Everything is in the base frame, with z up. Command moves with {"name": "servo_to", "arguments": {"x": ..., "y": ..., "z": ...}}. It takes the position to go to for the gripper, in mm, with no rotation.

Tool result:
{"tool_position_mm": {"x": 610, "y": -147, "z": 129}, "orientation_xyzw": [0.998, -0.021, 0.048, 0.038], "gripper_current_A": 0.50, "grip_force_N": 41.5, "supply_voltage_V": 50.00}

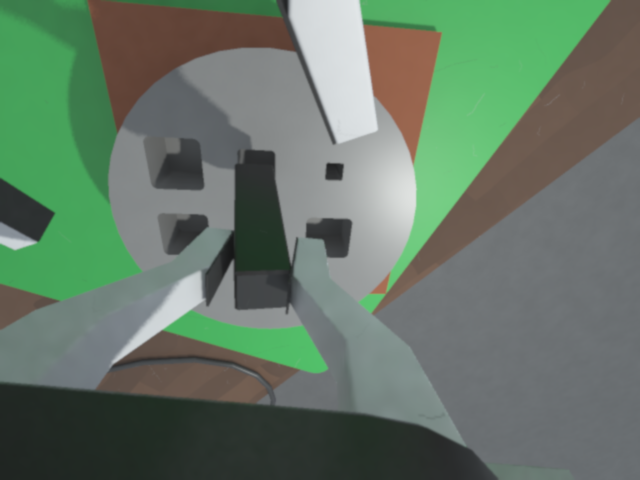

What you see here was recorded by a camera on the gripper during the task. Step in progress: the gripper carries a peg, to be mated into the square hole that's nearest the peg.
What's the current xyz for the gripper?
{"x": 610, "y": -147, "z": 129}

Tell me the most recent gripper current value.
0.50 A

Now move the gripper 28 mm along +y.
{"name": "servo_to", "arguments": {"x": 610, "y": -119, "z": 129}}
